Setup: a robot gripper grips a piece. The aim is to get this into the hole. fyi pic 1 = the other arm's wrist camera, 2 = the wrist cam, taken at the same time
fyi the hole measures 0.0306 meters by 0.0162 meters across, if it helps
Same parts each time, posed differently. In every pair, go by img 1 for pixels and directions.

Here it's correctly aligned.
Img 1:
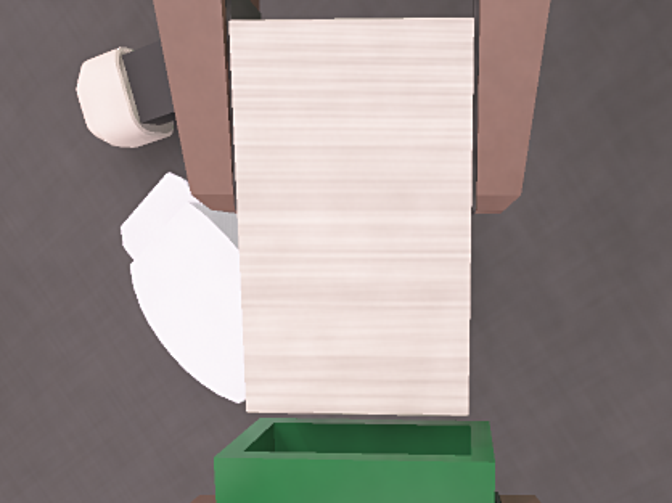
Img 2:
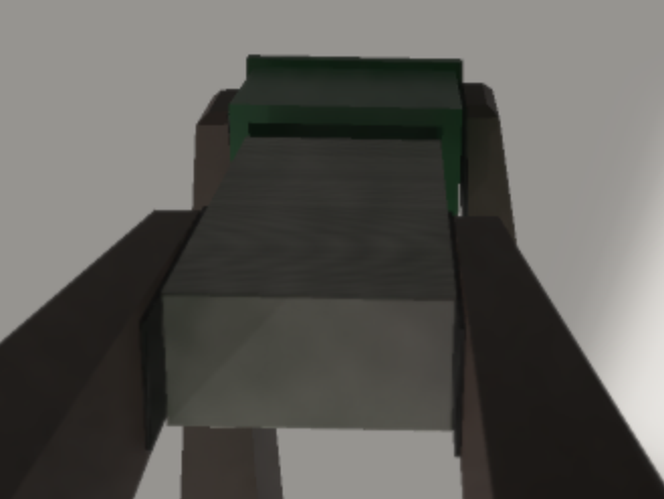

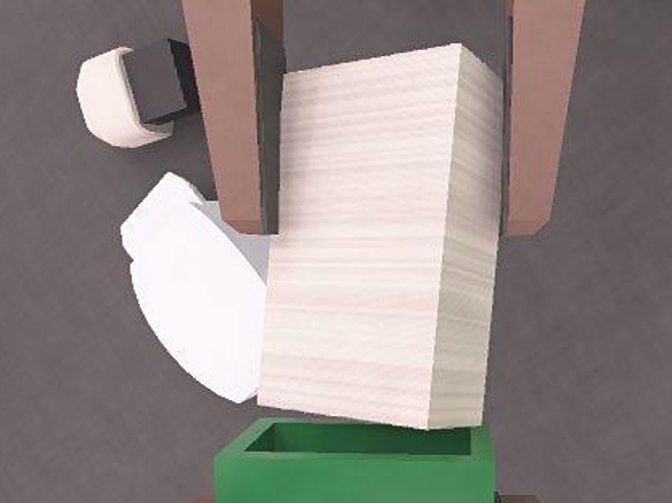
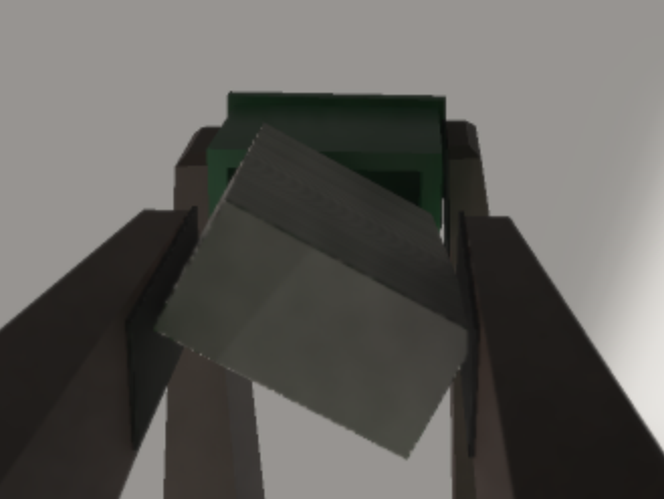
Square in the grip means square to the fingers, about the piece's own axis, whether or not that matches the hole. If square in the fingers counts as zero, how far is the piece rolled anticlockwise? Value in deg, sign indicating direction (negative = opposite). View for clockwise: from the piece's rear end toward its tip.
-29
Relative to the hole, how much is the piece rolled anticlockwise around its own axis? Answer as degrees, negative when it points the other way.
-29
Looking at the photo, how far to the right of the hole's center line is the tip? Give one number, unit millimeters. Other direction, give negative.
0.5
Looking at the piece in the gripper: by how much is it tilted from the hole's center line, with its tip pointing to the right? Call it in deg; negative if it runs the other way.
-6
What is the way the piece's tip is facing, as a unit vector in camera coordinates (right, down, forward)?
[-0.09, 1.00, 0.03]

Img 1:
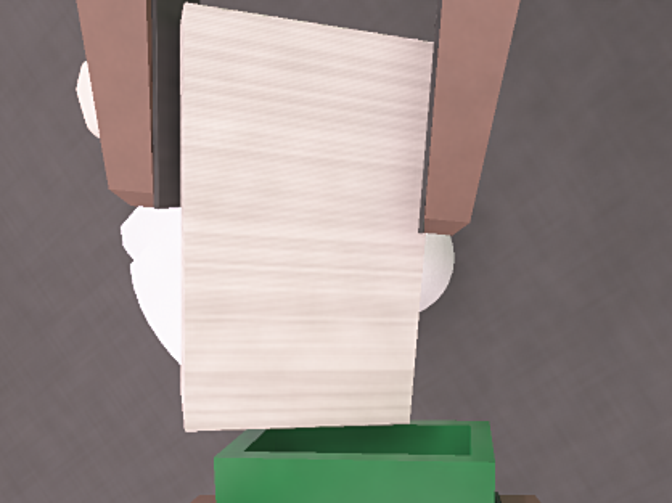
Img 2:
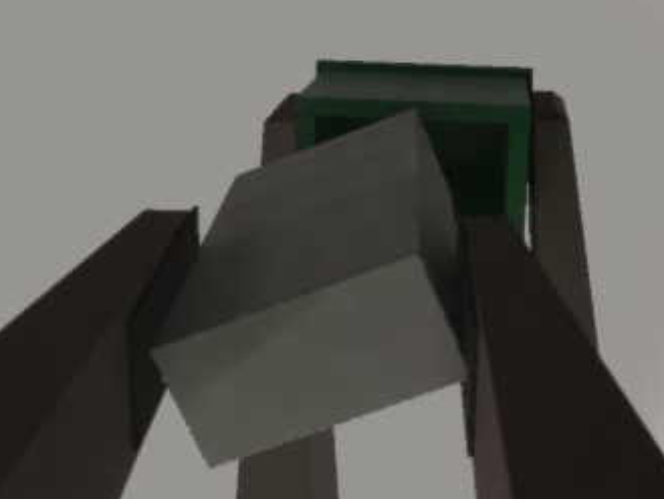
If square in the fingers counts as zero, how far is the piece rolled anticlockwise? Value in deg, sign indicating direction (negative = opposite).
23
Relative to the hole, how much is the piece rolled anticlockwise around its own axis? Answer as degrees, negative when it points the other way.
23
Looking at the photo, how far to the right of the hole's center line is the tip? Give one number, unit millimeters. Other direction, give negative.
-10.0
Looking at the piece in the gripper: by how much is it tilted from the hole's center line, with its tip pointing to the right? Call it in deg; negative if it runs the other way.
-4
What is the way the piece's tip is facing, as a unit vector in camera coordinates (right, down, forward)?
[-0.09, 0.96, 0.27]

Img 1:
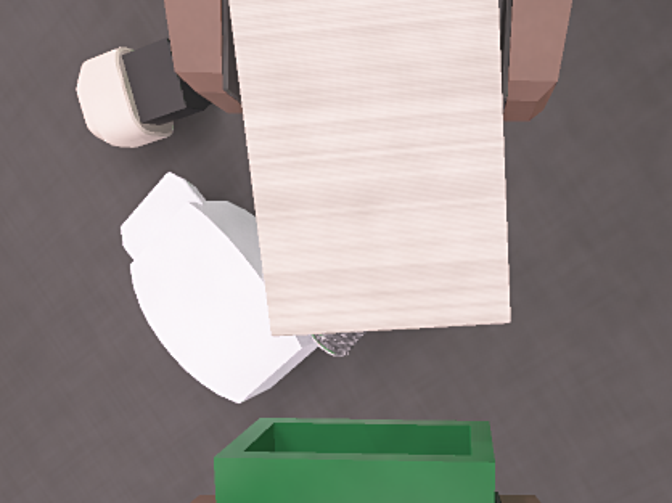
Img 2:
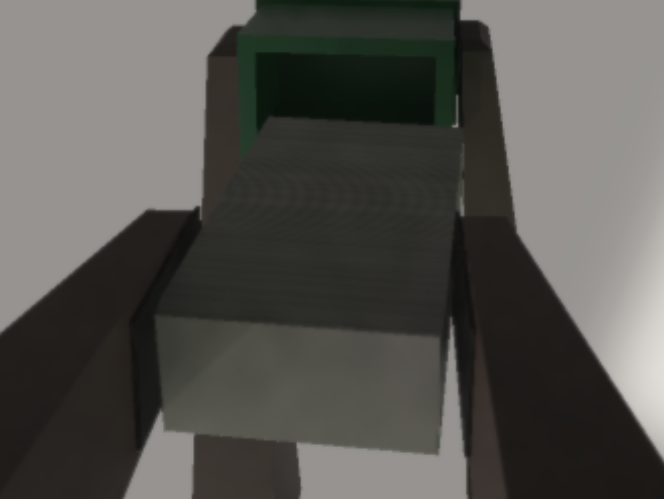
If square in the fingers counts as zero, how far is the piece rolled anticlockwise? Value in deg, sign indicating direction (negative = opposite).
0
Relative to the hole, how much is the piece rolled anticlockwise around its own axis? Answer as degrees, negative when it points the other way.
0
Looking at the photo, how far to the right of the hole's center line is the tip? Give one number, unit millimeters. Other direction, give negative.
4.4
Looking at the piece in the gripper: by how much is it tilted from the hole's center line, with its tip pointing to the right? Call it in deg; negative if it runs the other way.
4
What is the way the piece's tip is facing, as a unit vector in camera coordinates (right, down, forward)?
[0.07, 0.96, 0.26]

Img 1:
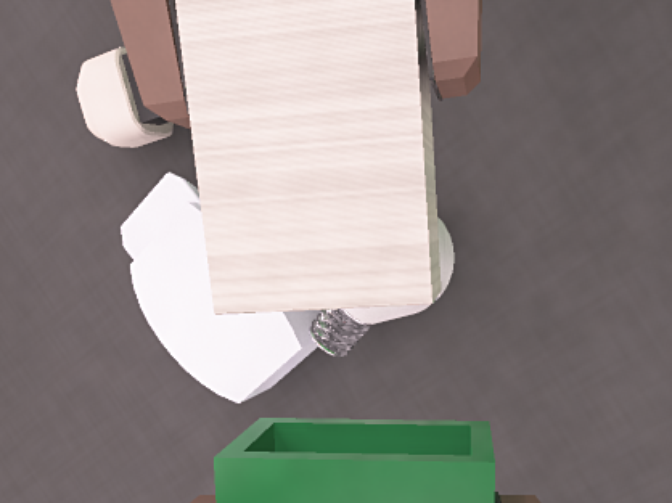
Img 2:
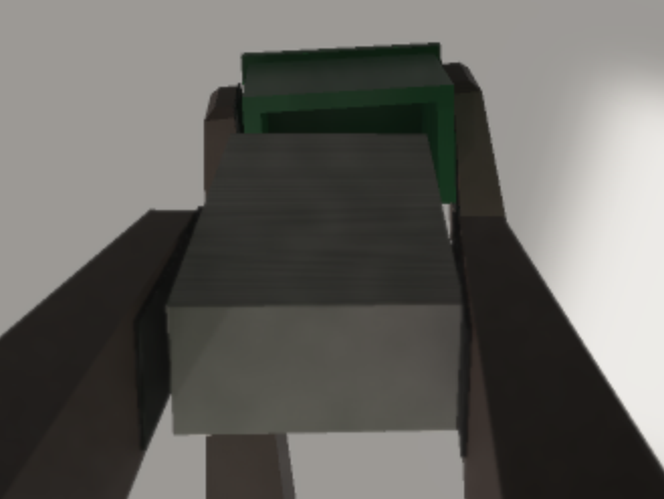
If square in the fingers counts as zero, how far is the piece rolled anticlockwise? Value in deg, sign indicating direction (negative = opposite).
0
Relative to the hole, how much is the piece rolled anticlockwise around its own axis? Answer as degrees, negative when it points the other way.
-3
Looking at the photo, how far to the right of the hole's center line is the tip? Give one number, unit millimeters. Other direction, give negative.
-4.0
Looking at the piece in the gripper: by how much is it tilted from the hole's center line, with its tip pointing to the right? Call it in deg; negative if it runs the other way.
4
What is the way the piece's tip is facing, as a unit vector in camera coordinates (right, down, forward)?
[0.06, 0.98, 0.21]
